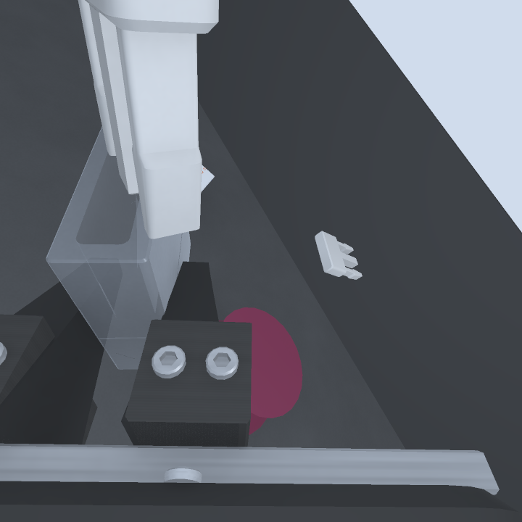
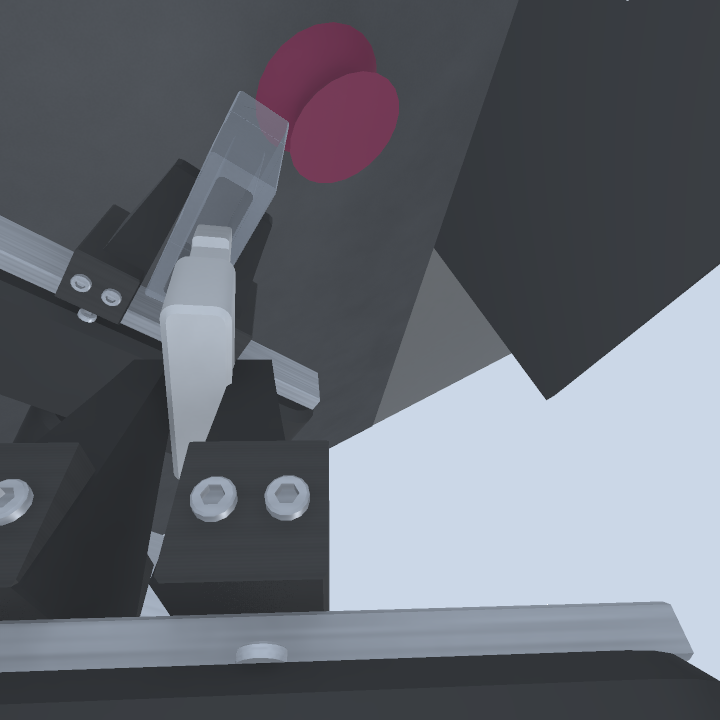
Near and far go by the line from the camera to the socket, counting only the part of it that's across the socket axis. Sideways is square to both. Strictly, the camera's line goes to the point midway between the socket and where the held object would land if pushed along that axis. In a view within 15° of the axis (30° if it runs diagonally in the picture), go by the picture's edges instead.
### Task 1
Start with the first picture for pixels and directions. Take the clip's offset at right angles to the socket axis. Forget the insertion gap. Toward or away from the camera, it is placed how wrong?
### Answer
Too much toward the camera
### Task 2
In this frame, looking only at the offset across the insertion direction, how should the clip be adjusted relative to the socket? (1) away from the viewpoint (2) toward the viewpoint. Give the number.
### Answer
1
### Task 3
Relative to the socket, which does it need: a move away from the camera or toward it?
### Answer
away
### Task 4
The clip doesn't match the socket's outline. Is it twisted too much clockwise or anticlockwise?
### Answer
anticlockwise
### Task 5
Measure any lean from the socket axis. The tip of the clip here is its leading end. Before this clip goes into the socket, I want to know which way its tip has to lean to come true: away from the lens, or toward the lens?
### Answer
Away from the lens
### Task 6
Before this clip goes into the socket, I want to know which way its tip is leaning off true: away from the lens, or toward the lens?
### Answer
Toward the lens
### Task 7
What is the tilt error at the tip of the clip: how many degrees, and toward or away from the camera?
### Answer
10° toward the camera
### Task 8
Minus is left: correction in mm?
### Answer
-3.7 mm
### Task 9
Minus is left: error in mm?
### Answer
3.7 mm
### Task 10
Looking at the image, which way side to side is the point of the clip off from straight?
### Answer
Left
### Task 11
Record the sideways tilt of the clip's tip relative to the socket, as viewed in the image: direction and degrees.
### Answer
Left, 6°
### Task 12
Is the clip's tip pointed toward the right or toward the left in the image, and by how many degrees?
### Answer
Toward the left, 6°
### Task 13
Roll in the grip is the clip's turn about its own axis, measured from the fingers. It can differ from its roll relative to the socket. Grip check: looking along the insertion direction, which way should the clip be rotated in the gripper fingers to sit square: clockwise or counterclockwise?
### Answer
Counterclockwise
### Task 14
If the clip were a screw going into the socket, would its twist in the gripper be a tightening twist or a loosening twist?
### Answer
It would be a tightening twist of 7 degrees.
